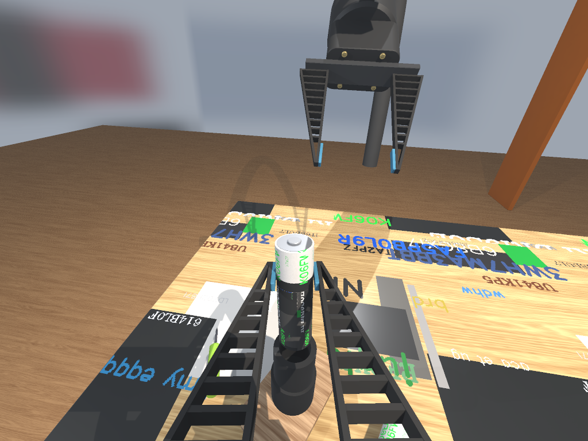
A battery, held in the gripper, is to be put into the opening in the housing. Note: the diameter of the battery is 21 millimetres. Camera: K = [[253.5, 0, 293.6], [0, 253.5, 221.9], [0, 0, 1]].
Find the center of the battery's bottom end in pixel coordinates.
(295, 337)
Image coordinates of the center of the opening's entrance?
(295, 346)
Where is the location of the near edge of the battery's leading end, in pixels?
(294, 351)
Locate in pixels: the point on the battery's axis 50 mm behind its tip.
(294, 273)
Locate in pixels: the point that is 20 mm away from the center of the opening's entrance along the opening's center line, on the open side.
(296, 327)
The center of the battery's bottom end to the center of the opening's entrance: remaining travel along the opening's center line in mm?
10.5 mm
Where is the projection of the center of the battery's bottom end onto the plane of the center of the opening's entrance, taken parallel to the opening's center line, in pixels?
(294, 346)
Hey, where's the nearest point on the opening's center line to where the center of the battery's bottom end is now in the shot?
(295, 337)
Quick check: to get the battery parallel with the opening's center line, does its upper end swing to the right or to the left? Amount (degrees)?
right, 3°
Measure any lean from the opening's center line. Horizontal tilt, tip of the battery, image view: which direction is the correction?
Left
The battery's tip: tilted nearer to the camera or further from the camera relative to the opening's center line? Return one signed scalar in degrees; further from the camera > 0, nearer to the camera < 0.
-6
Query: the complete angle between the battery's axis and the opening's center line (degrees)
6°
